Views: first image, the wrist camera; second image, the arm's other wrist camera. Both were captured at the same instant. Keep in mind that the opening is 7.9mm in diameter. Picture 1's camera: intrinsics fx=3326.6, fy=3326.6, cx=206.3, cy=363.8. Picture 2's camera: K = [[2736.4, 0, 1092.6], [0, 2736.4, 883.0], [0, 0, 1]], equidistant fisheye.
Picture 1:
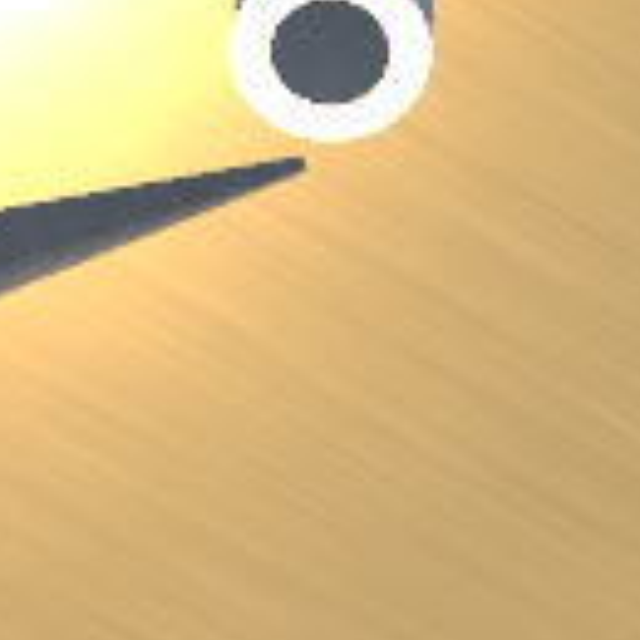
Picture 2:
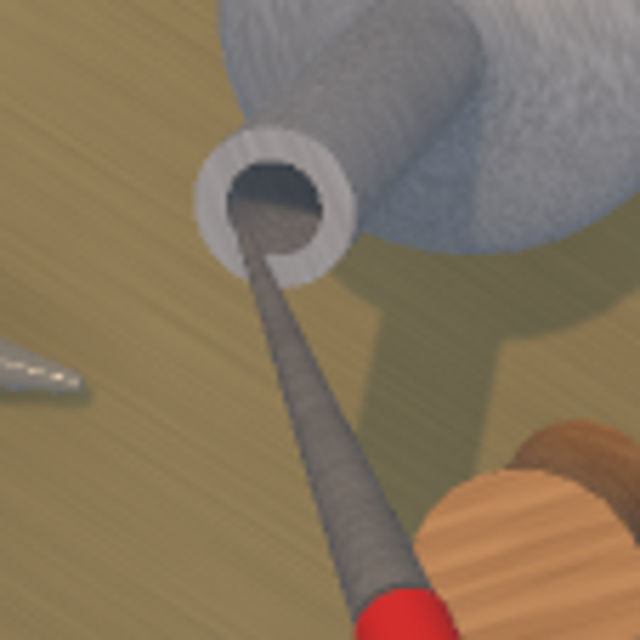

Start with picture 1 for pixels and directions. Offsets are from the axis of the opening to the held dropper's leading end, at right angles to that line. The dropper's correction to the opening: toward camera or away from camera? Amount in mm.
Toward camera, 1.9 mm.
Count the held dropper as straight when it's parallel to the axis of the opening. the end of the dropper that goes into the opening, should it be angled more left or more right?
left
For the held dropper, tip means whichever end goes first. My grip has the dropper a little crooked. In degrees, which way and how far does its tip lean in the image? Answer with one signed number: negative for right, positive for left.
-28.0°
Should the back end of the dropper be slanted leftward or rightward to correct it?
It should be slanted rightward.
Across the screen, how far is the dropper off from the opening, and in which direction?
1.4 mm to the left
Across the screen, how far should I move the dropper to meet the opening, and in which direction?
1.4 mm to the right
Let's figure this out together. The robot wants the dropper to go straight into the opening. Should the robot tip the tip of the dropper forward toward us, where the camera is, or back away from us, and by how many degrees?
Forward toward us, 18.0 degrees.
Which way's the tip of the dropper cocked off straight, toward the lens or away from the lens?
Away
